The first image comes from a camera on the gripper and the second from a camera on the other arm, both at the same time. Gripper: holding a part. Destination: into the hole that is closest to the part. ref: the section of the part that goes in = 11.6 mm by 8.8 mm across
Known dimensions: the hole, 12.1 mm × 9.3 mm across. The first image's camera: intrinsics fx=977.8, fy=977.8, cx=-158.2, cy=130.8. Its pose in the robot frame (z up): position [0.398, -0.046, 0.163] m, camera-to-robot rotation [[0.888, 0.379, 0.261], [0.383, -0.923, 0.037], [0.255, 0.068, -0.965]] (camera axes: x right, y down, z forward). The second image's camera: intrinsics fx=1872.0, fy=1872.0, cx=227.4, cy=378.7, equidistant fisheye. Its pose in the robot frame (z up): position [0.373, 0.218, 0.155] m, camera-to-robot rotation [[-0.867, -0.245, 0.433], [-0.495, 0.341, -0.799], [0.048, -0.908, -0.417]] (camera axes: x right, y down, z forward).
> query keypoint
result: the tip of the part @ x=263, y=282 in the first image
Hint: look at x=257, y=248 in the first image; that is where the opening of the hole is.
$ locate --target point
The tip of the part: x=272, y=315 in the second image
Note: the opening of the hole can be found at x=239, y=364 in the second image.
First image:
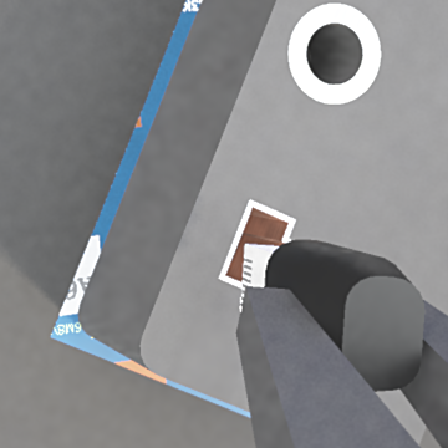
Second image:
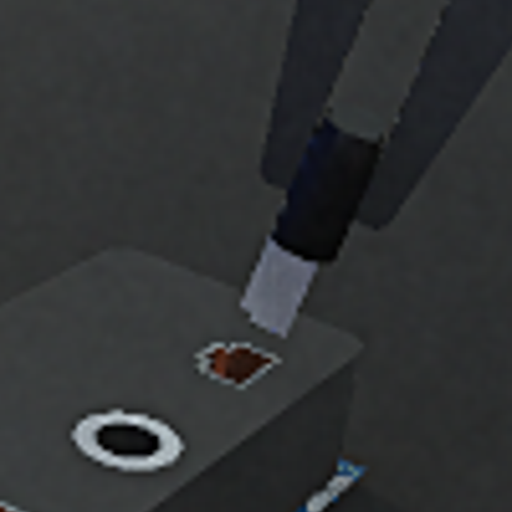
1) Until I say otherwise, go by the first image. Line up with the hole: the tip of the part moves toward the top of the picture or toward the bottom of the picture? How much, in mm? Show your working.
Tip at x=263, y=282, hole at x=257, y=248
Gap along the axis ≈ 8.1 mm
Pushed straight in, it lands at x=235, y=274
Its miss has a component of 30.2 px toward the bottom of the picture
Scale that way ≈ 6.16 px/mm
Offset = 30.2 / 6.16 = 4.9 mm
Answer: 4.9 mm up
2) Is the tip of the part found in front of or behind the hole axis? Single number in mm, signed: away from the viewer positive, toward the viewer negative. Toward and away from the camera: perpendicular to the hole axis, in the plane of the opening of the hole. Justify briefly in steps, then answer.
The first image: tip at x=263, y=282, hole at x=257, y=248
The second image: tip at x=272, y=315, hole at x=239, y=364
Let g be the gap along the axis, d the offset away from the first image's camera, and s the offset downward in the first image
s ≈ 4.9 mm
In the first image it looks 2.0 mm out along the axis: 0.53 g + 0.85 d - 0.02 s = 2.0
In the second image it looks 9.0 mm out along the axis: 0.89 g + 0.14 d + 0.44 s = 9.0
Solving: g = 8.1 mm, d = -2.6 mm
Answer: -2.6
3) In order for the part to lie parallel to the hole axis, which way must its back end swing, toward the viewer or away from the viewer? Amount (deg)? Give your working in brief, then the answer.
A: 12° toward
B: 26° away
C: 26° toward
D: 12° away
If it were straight, the part would be seen about 33° from end-on
It's seen about 21° from end-on
Its back end leans 33 - 21 = 12° toward the viewer, so its tip points away from the viewer
Answer: D
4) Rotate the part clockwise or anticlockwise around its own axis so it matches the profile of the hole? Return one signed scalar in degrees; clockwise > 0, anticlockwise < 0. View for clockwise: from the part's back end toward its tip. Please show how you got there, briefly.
Across its tip, its midline runs from x=260, y=320 to x=266, y=245
Matched to the hole, that would run from x=248, y=317 to x=278, y=248
So it's rolled about 19° anticlockwise
Answer: 19
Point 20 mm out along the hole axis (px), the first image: x=336, y=268
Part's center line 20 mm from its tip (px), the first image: x=319, y=306
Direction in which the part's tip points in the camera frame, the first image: [0.06, 0.00, 1.00]
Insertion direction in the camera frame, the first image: [-0.14, -0.02, 0.99]
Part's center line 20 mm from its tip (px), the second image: x=316, y=213
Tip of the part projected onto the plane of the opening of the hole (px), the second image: x=264, y=358
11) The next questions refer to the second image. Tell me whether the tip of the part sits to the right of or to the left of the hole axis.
Right
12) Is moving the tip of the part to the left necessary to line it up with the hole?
Yes
